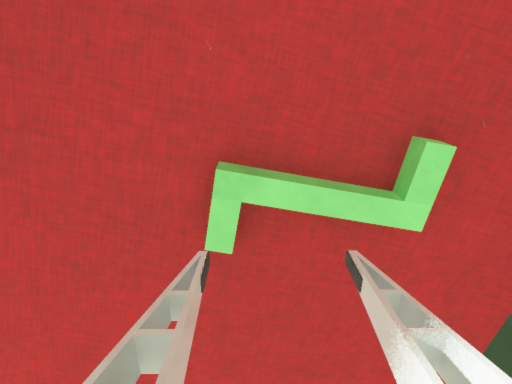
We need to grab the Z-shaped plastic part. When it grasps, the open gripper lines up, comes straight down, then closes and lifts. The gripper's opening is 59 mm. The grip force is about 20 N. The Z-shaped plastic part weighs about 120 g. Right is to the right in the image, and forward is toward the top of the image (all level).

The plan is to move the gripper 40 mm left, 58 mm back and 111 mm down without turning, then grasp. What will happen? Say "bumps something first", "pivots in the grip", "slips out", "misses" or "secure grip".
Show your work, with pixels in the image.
Open fingertips: (183, 243) and (254, 243)
Their height above the table: 13 mm
Way in: clear.
The fingers overlap it by 9 mm from their tips.
Width at the pads: 23 mm
Once gripped, the pads press on it about 5° from head-on.
Weight: about 120 g
Center of mass: (320, 196), 93 mm horizontally from the middle of where it's gripped
The pads can hold that.
Answer: secure grip

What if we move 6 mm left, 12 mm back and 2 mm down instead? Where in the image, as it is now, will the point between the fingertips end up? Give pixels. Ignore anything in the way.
(263, 278)

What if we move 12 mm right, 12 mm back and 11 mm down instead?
(300, 264)

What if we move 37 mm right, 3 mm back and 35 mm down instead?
(341, 226)

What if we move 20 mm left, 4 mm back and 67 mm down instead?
(238, 204)
